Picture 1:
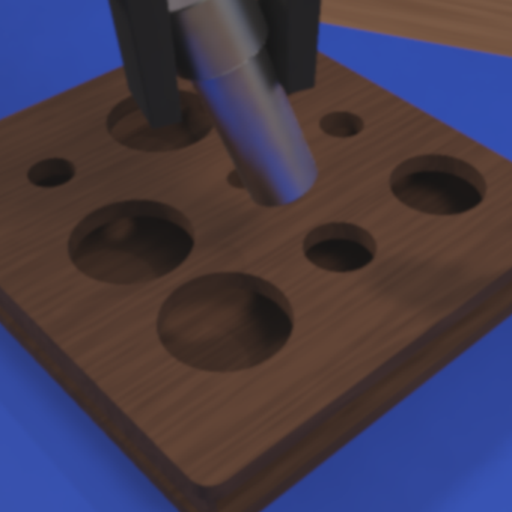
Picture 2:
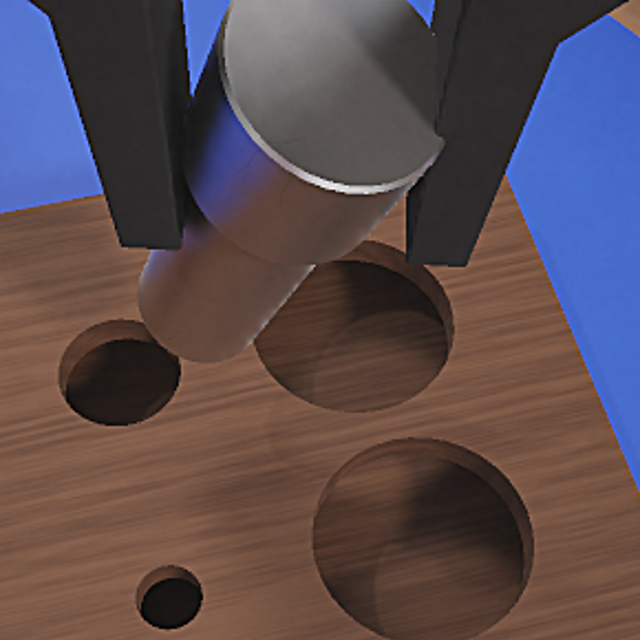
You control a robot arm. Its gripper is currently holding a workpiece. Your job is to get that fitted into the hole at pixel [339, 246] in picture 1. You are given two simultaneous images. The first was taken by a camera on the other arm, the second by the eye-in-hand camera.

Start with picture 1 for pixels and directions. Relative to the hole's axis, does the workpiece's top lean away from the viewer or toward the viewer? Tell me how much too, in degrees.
1 deg away
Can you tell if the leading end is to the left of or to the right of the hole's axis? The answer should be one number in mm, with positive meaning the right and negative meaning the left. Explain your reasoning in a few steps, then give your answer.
Leading end at (285, 186), hole at (339, 246)
Gap along the axis ≈ 28.0 mm
Pushed straight in, it lands at (286, 257)
Its miss has a component of 53.2 px to the left
Scale that way ≈ 3.14 px/mm
Offset = 53.2 / 3.14 = 16.9 mm
Final answer: -16.9
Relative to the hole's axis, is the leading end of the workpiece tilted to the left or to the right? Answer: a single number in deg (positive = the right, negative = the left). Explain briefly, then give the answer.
Leading end at (285, 186)
50 mm back along its center line: (213, 34)
If it were straight, that would be at (283, 25)
The difference has a component of 70.7 px to the left
At about 4.0 px/mm, that's 70.7 / 4.0 = 17.7 mm
Its top leans asin(17.7 / 50) = 21° that way, so its leading end points to the right
Final answer: 21
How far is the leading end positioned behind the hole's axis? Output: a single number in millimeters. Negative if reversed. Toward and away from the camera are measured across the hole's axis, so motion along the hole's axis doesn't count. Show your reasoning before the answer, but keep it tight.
Picture 1: leading end at (285, 186), hole at (339, 246)
Picture 2: leading end at (198, 305), hole at (119, 371)
Let g be the gap along the axis, d the offset away from picture 1's camera, and s the offset to the right in picture 1
s ≈ -17.0 mm
In picture 1 it looks 16.6 mm out along the axis: 0.74 g + 0.67 d + 0.03 s = 16.6
In picture 2 it looks 7.2 mm out along the axis: 0.52 g - 0.58 d + 0.62 s = 7.2
Solving: g = 28.0 mm, d = -5.4 mm
Final answer: -5.4
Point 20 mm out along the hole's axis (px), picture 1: (342, 197)
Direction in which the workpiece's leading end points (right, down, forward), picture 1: [0.35, 0.62, 0.70]
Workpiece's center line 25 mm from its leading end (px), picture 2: (239, 239)
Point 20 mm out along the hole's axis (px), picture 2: (103, 313)
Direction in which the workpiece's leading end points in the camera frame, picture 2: [-0.31, 0.16, 0.94]
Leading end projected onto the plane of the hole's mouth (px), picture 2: (208, 388)
